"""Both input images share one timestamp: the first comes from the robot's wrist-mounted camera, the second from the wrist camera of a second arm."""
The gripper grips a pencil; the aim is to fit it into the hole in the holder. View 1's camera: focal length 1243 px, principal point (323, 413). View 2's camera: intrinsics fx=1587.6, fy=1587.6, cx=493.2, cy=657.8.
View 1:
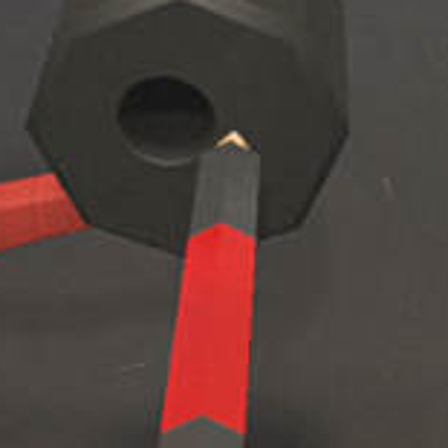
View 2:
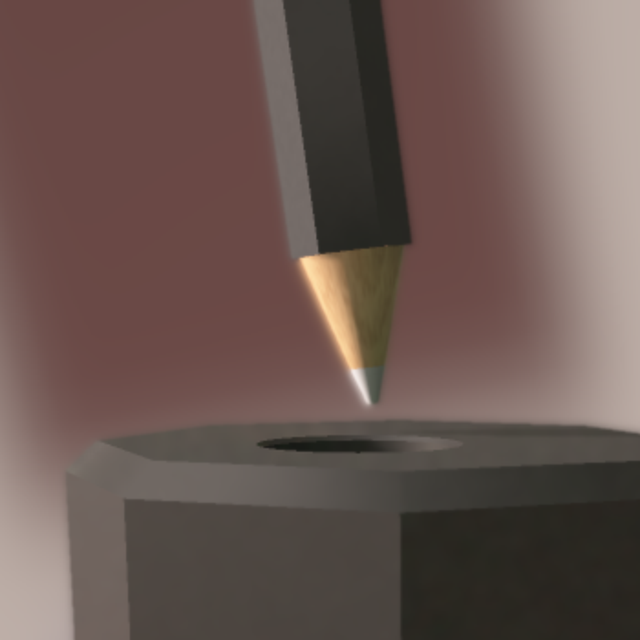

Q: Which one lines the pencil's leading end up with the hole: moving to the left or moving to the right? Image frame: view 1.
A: left
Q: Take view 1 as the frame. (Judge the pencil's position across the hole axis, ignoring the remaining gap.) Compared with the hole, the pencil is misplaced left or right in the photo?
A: Right
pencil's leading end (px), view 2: (373, 404)
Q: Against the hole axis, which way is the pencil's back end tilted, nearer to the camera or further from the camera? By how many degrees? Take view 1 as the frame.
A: nearer, 7 degrees
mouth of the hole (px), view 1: (166, 121)
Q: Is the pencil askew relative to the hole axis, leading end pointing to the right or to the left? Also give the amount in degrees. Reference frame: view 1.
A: right, 1 degree
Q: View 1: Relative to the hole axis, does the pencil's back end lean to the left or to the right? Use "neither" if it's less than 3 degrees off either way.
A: neither
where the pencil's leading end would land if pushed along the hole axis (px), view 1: (235, 127)
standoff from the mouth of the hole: 2.2 mm
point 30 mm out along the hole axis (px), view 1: (148, 243)
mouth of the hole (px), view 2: (360, 443)
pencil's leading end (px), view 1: (234, 135)
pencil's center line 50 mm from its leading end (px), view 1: (216, 319)
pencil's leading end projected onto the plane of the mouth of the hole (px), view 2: (373, 432)
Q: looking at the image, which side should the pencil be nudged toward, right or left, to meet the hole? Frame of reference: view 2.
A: left
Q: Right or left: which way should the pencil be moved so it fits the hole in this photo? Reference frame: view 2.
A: left
